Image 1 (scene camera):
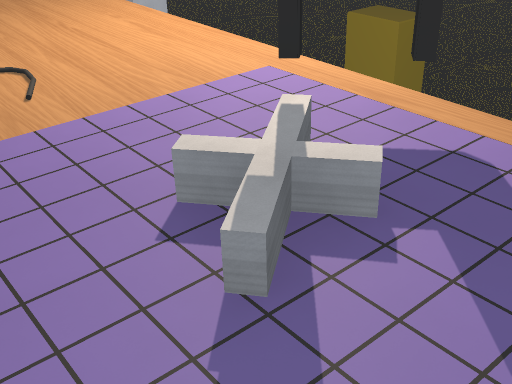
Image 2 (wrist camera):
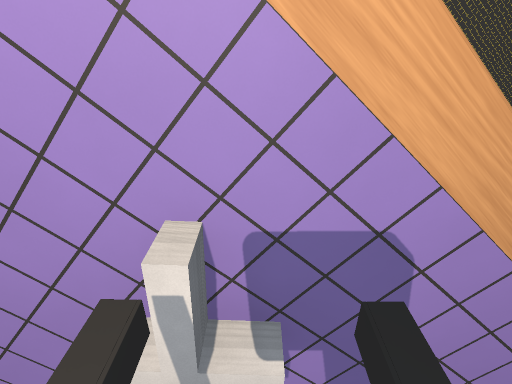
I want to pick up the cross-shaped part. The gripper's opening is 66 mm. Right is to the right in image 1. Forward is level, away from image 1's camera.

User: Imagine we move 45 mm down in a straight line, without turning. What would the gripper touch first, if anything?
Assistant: The cross-shaped part
